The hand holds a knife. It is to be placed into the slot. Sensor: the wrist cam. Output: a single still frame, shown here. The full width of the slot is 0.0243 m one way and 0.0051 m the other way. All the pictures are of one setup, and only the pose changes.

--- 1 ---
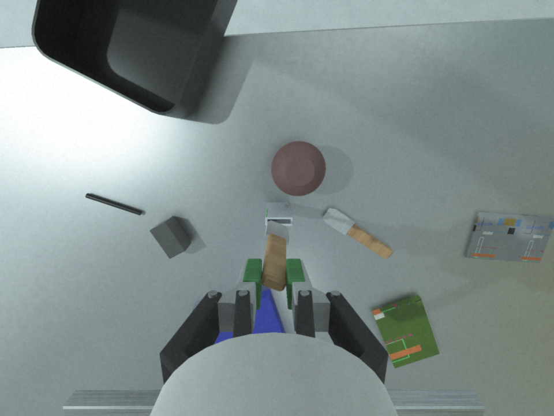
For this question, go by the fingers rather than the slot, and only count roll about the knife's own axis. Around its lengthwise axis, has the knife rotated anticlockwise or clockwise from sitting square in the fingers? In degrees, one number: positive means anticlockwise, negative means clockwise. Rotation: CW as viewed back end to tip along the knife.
-22

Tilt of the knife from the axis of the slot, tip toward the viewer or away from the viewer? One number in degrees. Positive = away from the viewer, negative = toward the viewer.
-2

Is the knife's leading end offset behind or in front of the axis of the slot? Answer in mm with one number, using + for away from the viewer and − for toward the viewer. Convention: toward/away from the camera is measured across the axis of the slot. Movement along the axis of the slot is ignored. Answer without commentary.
-2

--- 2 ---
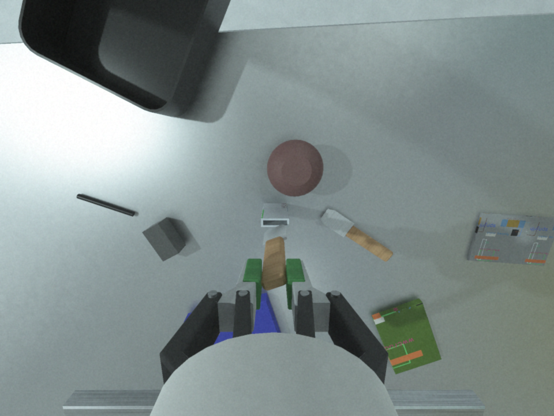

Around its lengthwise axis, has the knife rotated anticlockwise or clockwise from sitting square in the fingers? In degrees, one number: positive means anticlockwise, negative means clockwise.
21

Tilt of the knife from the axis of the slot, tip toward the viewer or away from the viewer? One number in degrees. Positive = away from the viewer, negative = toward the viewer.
0

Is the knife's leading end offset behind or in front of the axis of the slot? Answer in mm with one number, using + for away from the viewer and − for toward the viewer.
4
